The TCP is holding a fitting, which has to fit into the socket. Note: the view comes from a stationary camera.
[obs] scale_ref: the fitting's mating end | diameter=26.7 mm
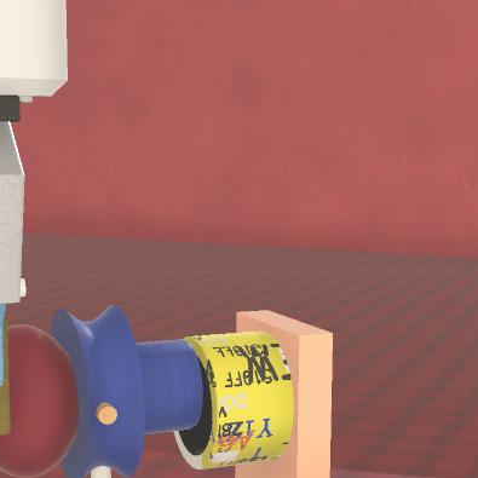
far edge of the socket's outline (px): (174, 404)
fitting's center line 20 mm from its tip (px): (121, 390)
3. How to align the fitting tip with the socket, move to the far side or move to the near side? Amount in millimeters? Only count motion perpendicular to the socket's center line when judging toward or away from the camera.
1.9 mm to the far side
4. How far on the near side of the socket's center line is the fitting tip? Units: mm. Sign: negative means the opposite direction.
+1.9
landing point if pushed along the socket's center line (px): (192, 383)
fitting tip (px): (188, 383)
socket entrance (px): (191, 403)
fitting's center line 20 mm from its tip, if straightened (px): (122, 390)
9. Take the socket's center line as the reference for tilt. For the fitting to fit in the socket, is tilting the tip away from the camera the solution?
Yes
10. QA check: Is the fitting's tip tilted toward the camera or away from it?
The tip is tilted 3° toward the camera.
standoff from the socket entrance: 1.3 mm
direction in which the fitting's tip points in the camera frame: [0.87, -0.06, 0.49]
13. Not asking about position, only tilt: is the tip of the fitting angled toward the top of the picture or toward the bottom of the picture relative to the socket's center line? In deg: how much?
0°
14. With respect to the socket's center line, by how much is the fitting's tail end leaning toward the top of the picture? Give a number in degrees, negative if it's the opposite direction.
0
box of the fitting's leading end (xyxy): [174, 341, 202, 426]
